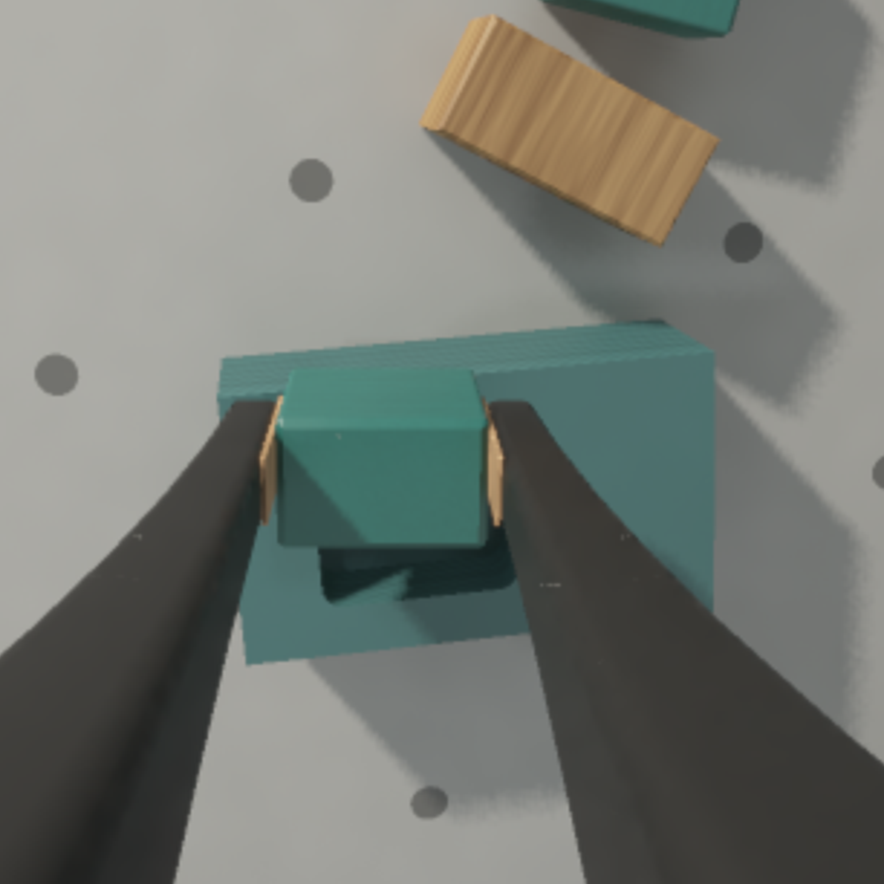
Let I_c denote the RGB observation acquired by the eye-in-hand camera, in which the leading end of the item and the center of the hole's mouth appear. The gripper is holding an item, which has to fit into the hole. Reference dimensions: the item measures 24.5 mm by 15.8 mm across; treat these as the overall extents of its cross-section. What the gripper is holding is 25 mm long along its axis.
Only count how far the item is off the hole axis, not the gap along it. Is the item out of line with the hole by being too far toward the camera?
Yes

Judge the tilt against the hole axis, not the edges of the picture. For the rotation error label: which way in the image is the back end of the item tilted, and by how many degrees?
Left, 6°

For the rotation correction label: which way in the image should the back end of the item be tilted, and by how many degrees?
Right, 6°

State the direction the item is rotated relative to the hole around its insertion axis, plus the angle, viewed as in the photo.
clockwise, 4°
